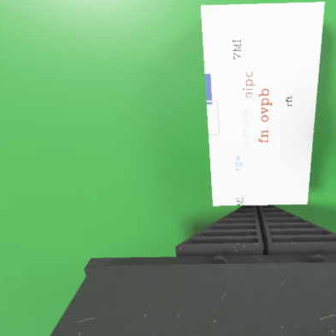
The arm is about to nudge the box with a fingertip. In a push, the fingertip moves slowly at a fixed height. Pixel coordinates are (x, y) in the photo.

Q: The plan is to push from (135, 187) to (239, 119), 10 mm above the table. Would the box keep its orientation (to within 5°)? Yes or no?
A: No
